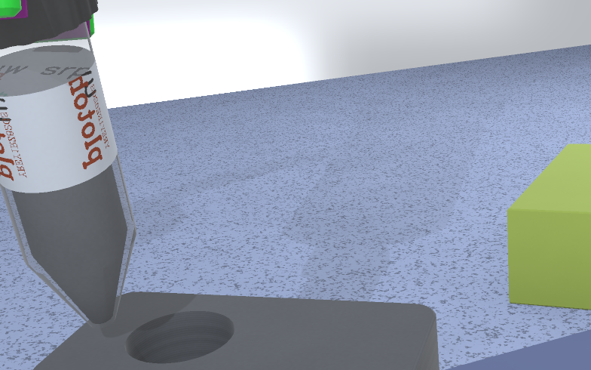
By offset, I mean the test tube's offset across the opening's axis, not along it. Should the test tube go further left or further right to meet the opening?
right
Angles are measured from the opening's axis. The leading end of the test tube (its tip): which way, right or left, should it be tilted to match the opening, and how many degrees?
Left, 4°
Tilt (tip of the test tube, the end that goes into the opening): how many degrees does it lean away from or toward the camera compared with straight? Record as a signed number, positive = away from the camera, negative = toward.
12°
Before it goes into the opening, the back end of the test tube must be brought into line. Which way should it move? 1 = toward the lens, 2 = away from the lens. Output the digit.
2
